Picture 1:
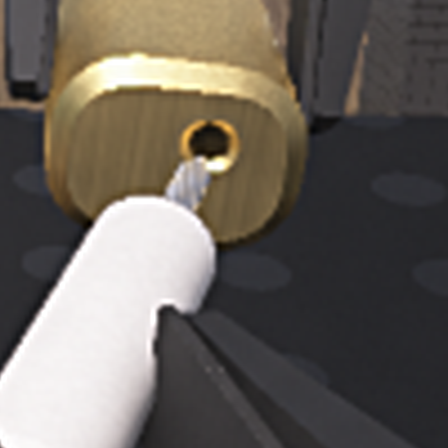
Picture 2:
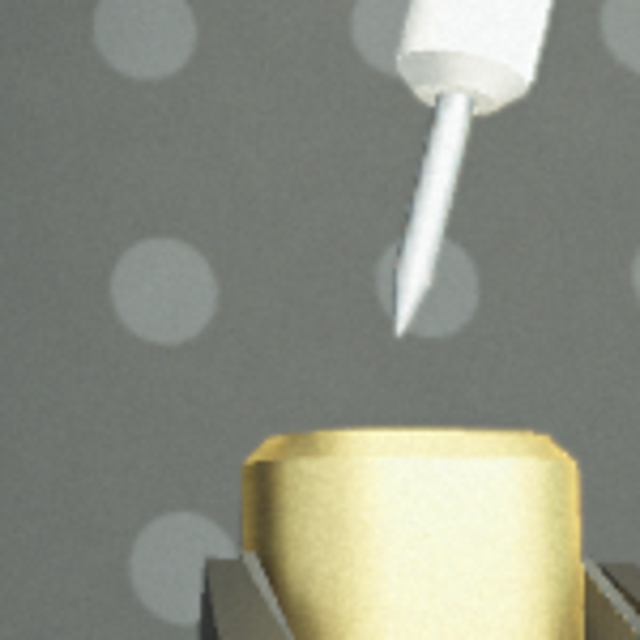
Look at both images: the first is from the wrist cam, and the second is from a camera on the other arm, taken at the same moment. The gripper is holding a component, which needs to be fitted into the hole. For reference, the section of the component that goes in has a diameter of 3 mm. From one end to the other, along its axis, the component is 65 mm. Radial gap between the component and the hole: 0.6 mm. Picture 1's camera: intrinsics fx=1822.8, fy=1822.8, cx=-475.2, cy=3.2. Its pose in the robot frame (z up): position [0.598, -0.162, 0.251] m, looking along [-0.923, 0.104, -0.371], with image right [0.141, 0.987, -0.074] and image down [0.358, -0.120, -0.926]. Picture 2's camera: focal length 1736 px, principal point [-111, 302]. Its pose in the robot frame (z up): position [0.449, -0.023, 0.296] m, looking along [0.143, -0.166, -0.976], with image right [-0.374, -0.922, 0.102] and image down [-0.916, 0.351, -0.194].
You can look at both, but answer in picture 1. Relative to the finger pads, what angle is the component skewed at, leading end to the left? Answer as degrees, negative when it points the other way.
-31
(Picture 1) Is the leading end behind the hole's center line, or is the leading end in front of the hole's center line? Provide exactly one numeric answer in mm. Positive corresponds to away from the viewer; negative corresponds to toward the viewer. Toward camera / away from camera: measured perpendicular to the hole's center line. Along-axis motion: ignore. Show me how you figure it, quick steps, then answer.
Picture 1: leading end at [204, 158], hole at [210, 145]
Picture 2: leading end at [397, 334], hole at [374, 436]
Let g be the gap along the axis, d the offset away from picture 1's camera, and s the offset to the right in picture 1
s ≈ -0.8 mm
In picture 1 it looks 1.1 mm out along the axis: 0.41 g + 0.91 d = 1.1
In picture 2 it looks 7.9 mm out along the axis: 1.0 g - 0.06 d + 0.04 s = 7.9
Solving: g = 7.8 mm, d = -2.3 mm
So: -2.3
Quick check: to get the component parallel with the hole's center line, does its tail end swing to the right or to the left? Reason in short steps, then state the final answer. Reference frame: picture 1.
Leading end at [204, 158]
50 mm back along its center line: [67, 410]
If it were straight, that would be at [265, 444]
The difference has a component of 188.3 px to the left
At about 14.45 px/mm, that's 188.3 / 14.45 = 13.0 mm
Its tail end leans asin(13.0 / 50) = 15° that way, so its leading end points to the right
So: Right
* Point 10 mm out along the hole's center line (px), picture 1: [219, 187]
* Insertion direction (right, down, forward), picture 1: [0.25, -0.33, 0.91]
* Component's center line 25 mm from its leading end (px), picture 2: [470, 40]
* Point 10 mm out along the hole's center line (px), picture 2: [370, 310]
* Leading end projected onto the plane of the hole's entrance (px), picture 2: [400, 434]
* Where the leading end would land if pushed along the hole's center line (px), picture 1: [197, 126]
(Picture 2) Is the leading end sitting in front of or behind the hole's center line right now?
In front
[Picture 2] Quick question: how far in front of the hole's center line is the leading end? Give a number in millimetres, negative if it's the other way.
1.4
